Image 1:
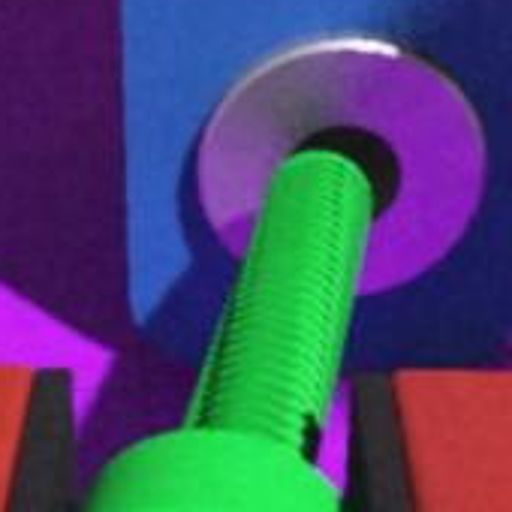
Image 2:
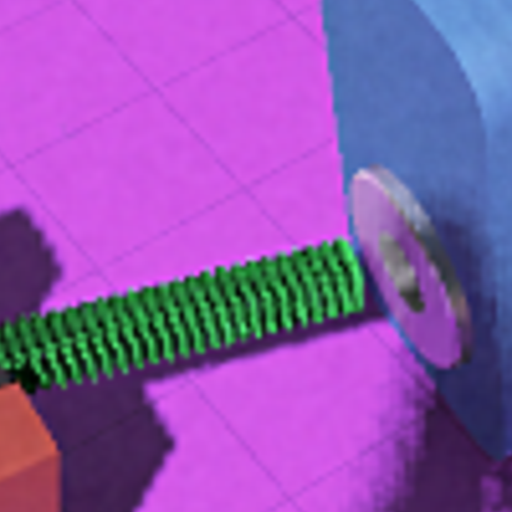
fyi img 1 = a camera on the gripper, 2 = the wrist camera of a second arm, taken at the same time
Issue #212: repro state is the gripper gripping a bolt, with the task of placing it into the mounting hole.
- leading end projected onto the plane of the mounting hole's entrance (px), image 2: (391, 255)
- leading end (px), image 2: (352, 274)
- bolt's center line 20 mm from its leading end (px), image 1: (283, 327)
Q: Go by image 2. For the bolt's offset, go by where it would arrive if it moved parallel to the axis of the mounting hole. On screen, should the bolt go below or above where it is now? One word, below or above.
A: below
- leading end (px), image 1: (319, 200)
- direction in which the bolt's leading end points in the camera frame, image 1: [0.14, -0.58, 0.80]
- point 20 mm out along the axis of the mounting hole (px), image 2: (221, 359)
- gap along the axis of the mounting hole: 4 mm
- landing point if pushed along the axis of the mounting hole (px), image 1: (317, 169)
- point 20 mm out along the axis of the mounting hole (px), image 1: (356, 332)
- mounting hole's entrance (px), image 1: (342, 179)
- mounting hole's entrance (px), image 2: (401, 273)
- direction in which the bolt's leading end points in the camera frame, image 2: [0.91, -0.24, 0.35]
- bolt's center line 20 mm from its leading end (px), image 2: (156, 322)
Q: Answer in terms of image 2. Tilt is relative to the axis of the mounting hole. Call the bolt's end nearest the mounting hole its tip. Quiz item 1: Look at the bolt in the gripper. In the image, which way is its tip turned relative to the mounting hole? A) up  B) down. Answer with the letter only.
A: B
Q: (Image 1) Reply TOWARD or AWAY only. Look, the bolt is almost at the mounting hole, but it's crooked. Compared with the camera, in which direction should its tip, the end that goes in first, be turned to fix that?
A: TOWARD
